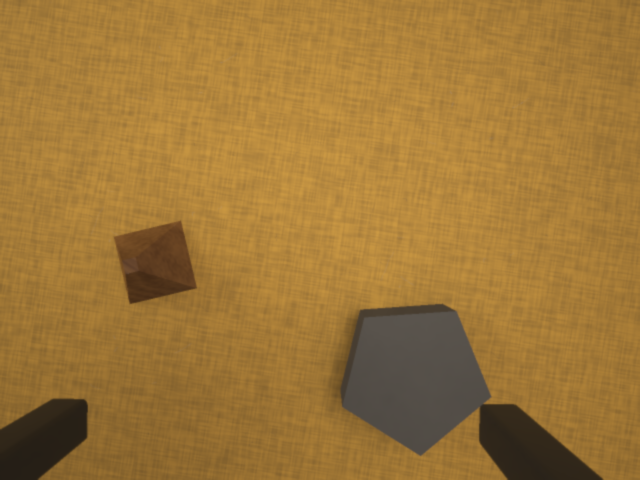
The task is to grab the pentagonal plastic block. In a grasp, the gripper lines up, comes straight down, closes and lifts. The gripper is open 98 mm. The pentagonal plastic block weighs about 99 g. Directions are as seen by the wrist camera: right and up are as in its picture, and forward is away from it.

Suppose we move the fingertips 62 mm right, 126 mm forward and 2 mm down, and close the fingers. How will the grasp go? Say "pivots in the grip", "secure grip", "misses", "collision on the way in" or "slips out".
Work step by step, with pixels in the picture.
Open fingertips: [325, 322] and [497, 324]
Their height above the table: 15 mm
Way in: clear.
The fingers overlap it by 10 mm from their tips.
Width at the pads: 57 mm
Once gripped, the pads press on it about 20° from head-on.
Weight: about 99 g
Center of mass: [409, 370], 27 mm horizontally from the middle of where it's gripped
The pads can hold that.
Answer: secure grip

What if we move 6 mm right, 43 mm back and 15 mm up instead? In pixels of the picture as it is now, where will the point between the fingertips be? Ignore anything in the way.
[294, 455]

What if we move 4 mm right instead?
[300, 421]

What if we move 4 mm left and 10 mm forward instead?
[272, 403]

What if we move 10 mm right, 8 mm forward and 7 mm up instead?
[320, 384]

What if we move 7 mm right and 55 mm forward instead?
[312, 356]

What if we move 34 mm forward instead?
[292, 375]

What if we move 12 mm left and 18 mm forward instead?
[247, 393]

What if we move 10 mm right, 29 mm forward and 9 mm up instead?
[321, 353]
